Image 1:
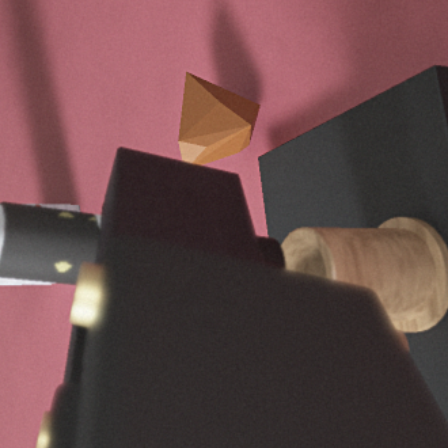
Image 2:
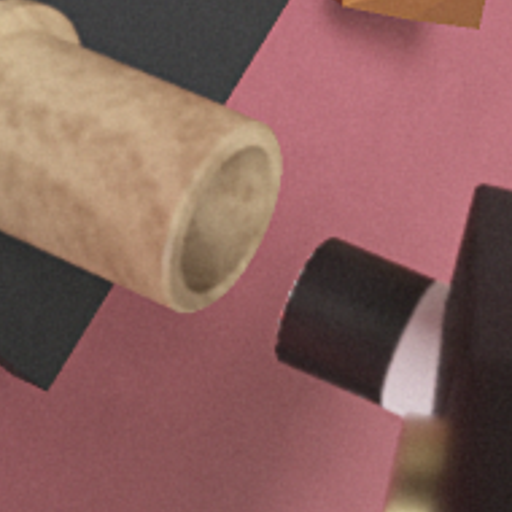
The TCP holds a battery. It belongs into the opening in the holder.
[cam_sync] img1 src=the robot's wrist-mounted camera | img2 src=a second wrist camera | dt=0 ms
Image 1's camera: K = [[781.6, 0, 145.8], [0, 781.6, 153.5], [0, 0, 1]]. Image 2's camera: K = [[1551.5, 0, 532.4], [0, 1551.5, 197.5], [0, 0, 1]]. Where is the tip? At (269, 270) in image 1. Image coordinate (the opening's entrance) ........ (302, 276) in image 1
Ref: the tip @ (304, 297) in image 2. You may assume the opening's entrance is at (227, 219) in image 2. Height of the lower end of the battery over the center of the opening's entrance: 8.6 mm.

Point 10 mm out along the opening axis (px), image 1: (251, 277)
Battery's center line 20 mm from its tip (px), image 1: (153, 257)
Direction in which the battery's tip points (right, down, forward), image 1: [0.92, 0.15, 0.36]
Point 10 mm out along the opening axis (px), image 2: (337, 267)
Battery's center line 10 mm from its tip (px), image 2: (422, 348)
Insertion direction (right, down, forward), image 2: [-0.89, -0.37, 0.26]
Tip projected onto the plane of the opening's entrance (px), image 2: (210, 255)
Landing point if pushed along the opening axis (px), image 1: (313, 269)
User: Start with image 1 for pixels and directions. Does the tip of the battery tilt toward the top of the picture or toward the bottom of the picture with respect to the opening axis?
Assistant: Down
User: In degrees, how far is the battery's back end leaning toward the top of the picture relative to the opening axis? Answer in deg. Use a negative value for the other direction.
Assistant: 7
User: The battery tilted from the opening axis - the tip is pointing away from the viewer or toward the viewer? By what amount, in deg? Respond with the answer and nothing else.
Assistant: Toward, 3 degrees
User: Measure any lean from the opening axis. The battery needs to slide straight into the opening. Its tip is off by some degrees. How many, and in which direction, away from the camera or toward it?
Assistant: 3 degrees, toward the camera.
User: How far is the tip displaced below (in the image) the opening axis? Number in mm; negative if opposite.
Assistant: -1.0
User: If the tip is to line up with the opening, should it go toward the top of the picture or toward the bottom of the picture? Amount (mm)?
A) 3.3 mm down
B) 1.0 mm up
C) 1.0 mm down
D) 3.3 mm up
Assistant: C
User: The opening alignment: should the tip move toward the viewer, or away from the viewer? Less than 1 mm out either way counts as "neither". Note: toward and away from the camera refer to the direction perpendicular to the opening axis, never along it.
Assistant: Away
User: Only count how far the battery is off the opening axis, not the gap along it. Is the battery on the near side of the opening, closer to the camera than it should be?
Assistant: Yes
